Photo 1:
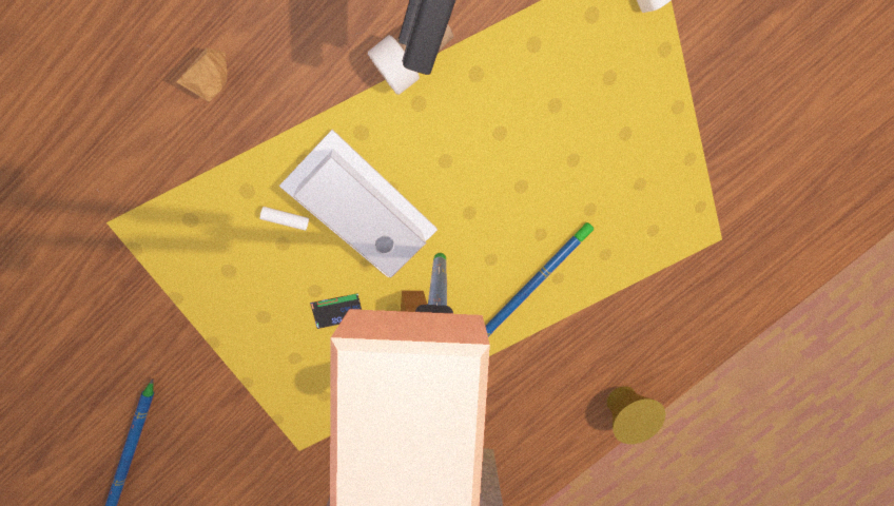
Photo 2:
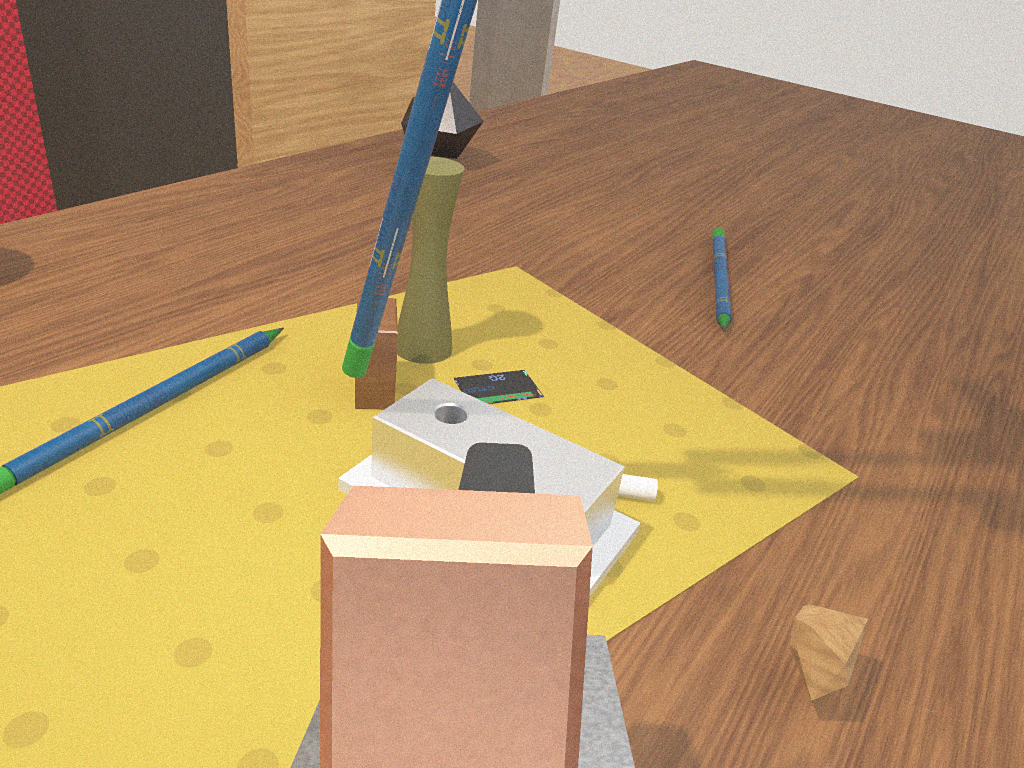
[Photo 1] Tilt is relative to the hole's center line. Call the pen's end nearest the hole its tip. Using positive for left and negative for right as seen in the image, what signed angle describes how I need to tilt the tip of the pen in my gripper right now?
6.8°

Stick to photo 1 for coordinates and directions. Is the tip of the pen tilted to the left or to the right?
The tip is tilted to the right.

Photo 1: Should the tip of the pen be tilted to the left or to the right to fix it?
The tip should be tilted to the left.

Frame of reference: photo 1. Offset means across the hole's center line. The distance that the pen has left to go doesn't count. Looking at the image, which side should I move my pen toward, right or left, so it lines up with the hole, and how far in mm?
Left, 30.4 mm

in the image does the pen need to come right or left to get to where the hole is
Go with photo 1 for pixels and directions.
left

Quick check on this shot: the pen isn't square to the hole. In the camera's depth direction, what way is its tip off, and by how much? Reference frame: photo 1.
Away from the camera, 13.8°

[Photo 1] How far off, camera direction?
13.0 mm too far from the camera.

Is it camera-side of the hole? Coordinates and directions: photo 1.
No.
